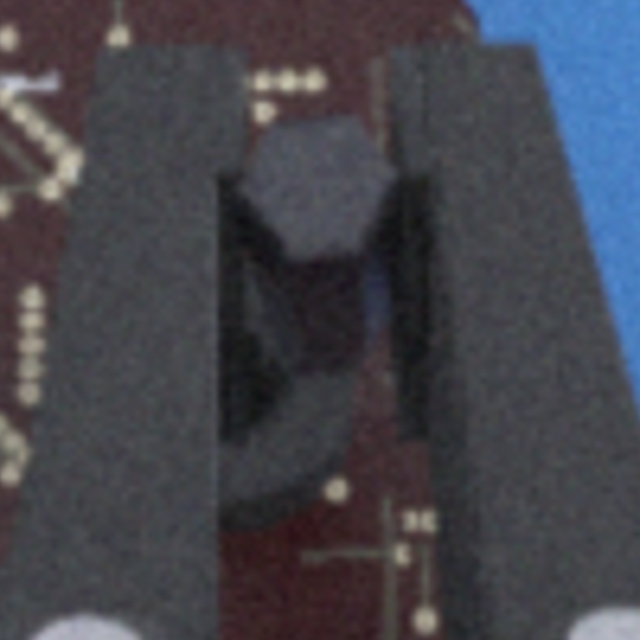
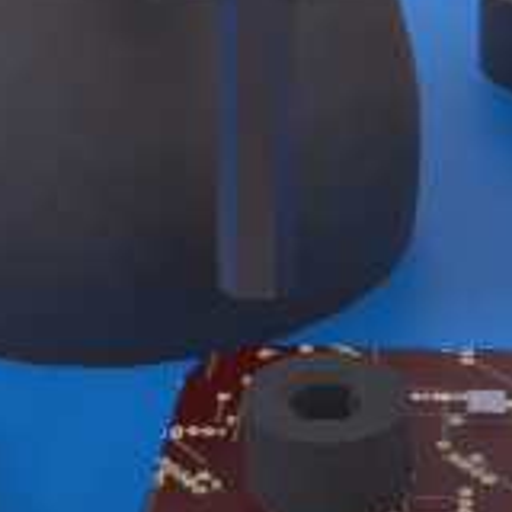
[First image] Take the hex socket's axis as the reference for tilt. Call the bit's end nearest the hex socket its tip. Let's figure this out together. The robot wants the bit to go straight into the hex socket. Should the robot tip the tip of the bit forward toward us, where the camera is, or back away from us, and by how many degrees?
Forward toward us, 9.3 degrees.
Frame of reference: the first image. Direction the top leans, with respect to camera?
Toward the camera.
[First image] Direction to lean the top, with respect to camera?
Away from the camera.
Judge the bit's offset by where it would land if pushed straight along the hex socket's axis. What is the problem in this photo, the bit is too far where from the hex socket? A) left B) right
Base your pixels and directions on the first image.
B
